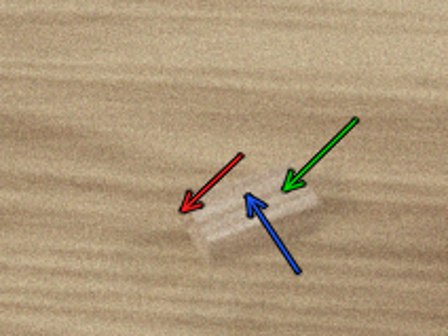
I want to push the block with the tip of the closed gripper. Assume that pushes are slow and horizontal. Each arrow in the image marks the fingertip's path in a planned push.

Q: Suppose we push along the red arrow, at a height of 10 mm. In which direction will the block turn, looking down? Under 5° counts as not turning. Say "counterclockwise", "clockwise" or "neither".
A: counterclockwise
